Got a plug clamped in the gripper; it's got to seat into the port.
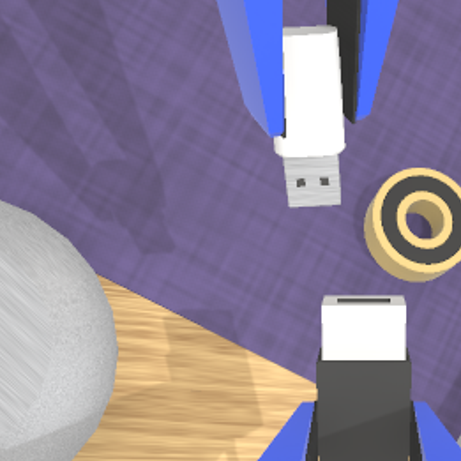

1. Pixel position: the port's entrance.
x=363, y=300
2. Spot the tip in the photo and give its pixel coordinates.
x=315, y=202
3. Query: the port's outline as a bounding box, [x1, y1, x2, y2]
[336, 298, 390, 302]
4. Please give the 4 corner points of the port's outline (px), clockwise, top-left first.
x=337, y=298, x=389, y=298, x=390, y=302, x=336, y=302
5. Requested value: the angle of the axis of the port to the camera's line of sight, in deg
79°
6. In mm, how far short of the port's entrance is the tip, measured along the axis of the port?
22.2 mm
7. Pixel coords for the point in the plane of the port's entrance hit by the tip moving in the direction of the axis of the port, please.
x=317, y=298
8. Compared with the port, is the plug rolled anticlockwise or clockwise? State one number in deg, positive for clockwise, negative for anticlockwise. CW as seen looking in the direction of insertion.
-1
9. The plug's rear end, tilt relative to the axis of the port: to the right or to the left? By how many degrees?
left, 3°
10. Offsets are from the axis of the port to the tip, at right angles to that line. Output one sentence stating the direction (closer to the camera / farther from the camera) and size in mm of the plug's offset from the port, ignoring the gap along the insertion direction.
The plug is 3.4 mm farther from the camera.
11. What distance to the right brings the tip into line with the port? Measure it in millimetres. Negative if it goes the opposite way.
11.1
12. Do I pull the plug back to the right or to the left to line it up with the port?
right
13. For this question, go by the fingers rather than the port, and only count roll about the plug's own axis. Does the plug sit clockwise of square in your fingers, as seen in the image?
Yes
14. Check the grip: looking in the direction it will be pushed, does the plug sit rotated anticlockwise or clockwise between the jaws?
It sits rotated clockwise between the jaws.
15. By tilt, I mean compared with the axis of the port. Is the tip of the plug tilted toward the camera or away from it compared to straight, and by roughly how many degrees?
Away from the camera, 20°
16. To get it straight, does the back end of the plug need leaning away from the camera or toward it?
Away from the camera
